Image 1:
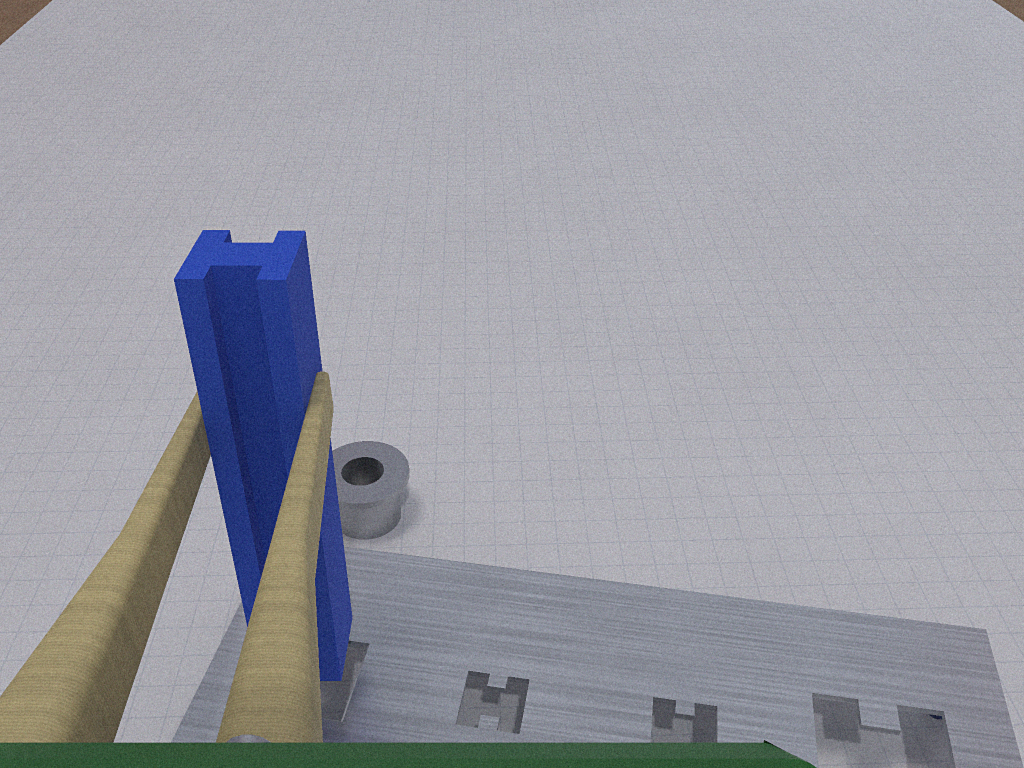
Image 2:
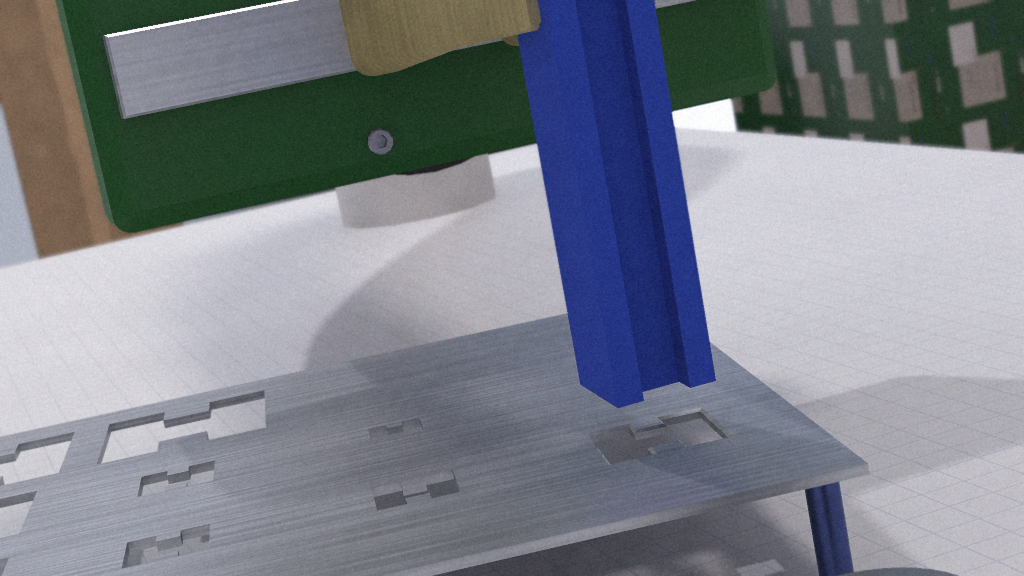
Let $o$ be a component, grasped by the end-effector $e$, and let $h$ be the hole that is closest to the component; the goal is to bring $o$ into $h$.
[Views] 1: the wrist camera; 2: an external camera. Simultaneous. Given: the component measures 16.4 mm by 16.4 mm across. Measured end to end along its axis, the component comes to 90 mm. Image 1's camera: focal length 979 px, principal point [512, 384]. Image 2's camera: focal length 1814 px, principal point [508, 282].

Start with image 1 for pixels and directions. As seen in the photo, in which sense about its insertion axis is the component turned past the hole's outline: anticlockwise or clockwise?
anticlockwise
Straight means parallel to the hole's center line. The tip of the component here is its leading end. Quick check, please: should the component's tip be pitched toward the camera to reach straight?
No
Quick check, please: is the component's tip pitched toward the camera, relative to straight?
Yes
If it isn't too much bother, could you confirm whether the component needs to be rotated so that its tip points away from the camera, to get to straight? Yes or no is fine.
Yes
